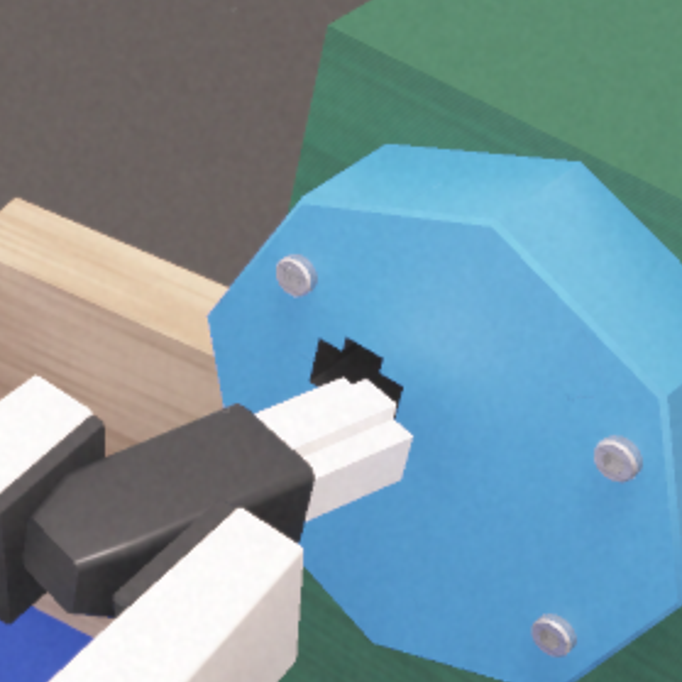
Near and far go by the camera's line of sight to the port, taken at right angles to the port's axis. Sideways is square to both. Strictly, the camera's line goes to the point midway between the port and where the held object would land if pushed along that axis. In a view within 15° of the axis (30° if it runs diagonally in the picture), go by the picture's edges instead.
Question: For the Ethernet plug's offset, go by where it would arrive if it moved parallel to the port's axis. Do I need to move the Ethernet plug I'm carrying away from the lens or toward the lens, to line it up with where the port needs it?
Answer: I need to move it away from the lens.
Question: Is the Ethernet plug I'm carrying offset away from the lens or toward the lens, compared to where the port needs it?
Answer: It's offset toward the lens.
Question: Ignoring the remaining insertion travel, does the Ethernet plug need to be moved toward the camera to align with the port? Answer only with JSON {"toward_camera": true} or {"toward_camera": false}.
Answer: {"toward_camera": false}
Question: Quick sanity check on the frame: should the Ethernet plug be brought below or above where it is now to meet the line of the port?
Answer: Above
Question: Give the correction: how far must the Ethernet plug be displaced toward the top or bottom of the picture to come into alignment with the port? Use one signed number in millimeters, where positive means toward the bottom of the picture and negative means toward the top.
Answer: -5.3 mm
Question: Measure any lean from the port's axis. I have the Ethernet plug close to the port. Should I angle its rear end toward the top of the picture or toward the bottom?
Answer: Bottom
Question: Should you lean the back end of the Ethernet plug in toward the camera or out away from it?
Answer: toward
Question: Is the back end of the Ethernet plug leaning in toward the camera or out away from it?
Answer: away
